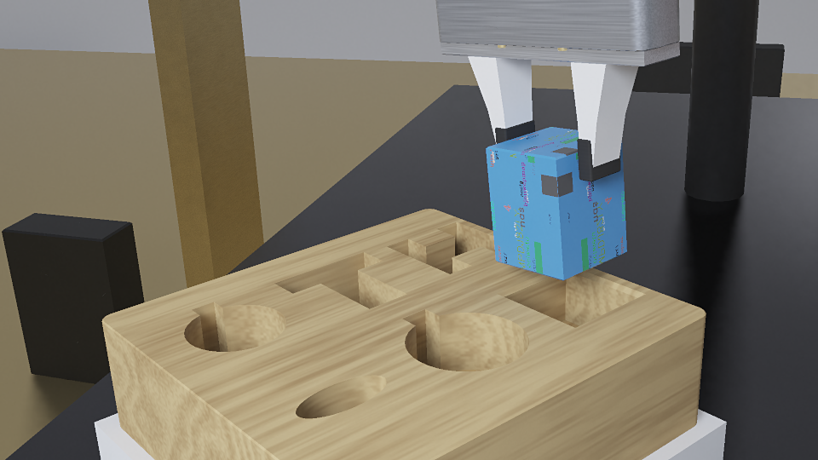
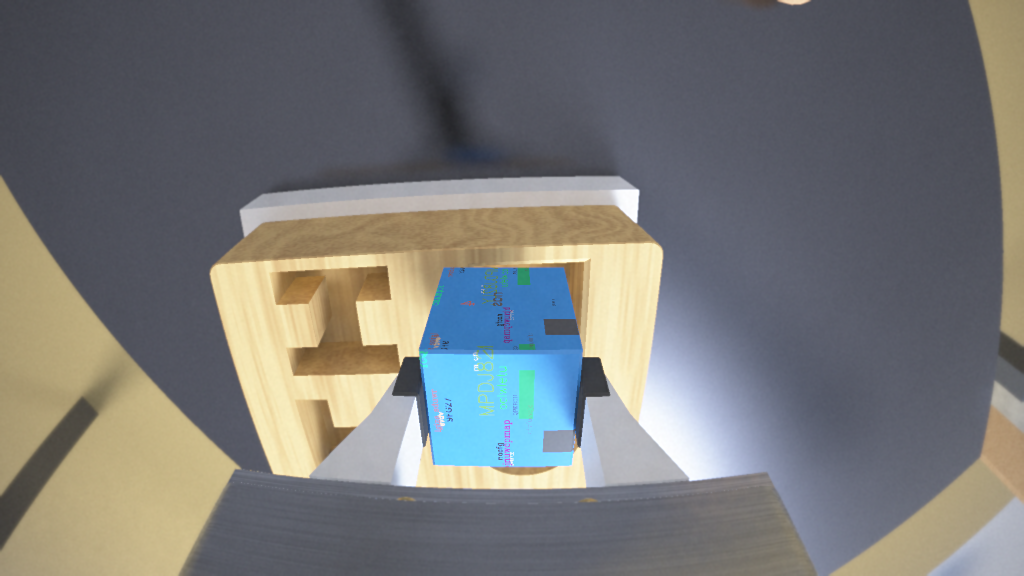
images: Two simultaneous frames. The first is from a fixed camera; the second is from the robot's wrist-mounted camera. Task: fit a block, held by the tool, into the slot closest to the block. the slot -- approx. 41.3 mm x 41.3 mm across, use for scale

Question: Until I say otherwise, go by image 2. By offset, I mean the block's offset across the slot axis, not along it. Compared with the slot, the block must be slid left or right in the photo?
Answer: Right
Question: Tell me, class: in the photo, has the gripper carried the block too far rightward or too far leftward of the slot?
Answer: It has carried it too far leftward.
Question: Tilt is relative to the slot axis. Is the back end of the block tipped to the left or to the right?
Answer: left
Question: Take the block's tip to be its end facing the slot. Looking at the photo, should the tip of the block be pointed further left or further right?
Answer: It should be pointed further left.
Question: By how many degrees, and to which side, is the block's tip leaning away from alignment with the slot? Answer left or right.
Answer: 5 degrees, right
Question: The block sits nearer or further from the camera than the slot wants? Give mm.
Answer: Nearer, 7.5 mm.
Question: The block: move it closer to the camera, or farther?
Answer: Farther
